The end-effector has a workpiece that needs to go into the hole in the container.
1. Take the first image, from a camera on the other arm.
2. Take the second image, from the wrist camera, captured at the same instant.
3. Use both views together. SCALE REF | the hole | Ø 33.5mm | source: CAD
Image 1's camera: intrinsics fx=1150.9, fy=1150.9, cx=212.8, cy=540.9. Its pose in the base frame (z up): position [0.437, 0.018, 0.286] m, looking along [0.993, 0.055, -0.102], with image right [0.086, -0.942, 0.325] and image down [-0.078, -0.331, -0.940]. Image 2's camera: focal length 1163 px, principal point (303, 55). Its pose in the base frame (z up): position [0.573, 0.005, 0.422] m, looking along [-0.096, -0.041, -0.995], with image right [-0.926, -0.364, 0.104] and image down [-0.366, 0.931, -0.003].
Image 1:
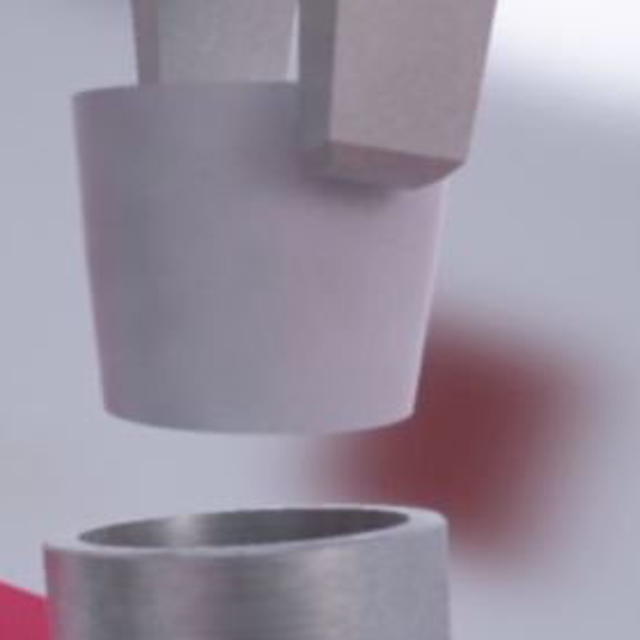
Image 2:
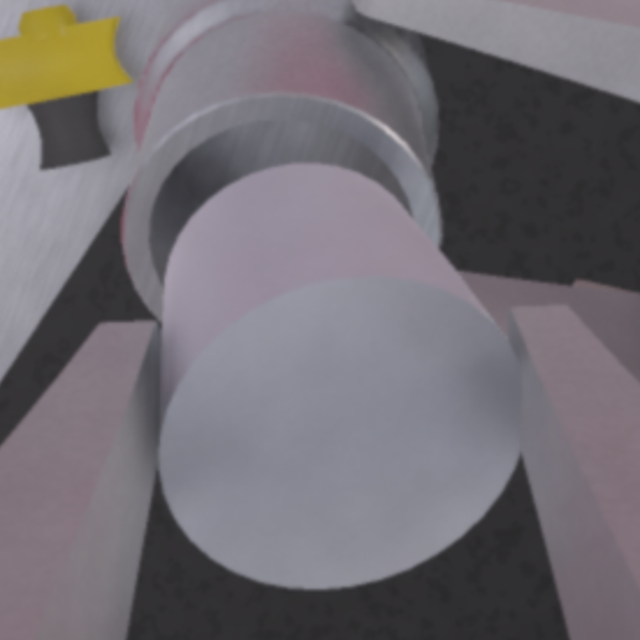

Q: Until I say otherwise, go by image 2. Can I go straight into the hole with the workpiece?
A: Not yet. Swing the workpiece's back end 10.4° left, pivoting on its leading end. Shift the workpiece 1.8 mm left and 1.6 mm farther from the camera. Then slide it straight in.
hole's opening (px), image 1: (243, 525)
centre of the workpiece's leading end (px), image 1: (257, 405)
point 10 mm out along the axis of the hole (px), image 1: (237, 426)
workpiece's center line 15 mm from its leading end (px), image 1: (260, 249)
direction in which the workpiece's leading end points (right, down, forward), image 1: [-0.01, 0.96, 0.28]
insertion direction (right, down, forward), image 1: [0.06, 0.99, 0.12]
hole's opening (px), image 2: (281, 240)
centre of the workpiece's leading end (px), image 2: (296, 281)
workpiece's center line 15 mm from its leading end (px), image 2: (320, 357)
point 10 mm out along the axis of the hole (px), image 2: (280, 284)
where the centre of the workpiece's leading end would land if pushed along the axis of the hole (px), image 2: (296, 229)
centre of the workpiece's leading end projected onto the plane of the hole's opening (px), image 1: (264, 525)
